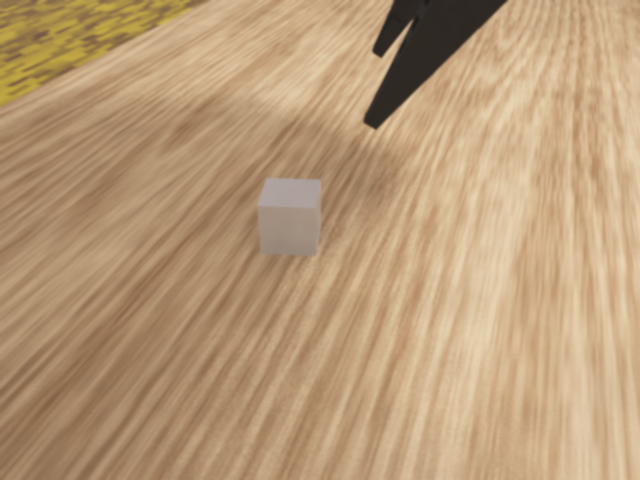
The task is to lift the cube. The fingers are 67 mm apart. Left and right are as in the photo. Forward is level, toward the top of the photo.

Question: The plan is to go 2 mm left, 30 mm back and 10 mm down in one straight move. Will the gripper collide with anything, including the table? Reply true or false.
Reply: false
